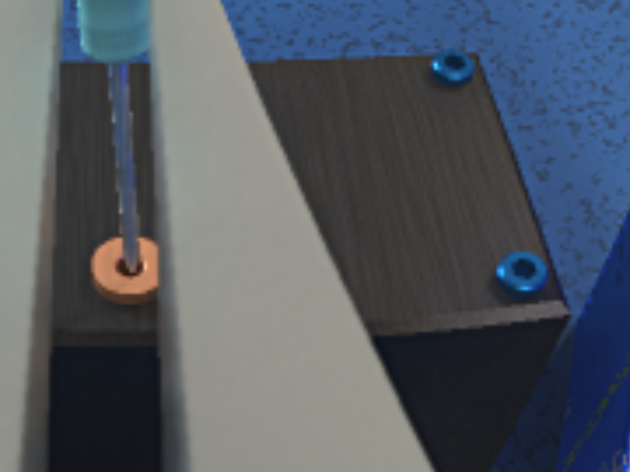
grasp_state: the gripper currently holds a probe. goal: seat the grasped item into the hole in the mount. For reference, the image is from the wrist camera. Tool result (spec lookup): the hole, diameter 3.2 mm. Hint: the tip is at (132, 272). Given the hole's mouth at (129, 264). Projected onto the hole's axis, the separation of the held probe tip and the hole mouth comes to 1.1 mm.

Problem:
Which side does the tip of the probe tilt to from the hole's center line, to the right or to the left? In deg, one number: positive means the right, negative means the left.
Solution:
4
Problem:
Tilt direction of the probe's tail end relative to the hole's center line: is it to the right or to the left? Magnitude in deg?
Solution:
left, 4 deg
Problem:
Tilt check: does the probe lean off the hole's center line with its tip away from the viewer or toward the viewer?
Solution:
toward
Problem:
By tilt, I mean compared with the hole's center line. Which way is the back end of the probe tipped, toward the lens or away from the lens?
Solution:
Away from the lens
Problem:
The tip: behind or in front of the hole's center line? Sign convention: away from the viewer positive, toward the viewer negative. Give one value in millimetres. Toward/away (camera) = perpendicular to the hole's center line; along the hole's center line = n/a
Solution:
-2.0
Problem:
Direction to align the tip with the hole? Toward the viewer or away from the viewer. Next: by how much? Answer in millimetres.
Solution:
away, 2.0 mm
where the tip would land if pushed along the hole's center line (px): (132, 278)
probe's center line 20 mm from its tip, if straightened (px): (136, 158)
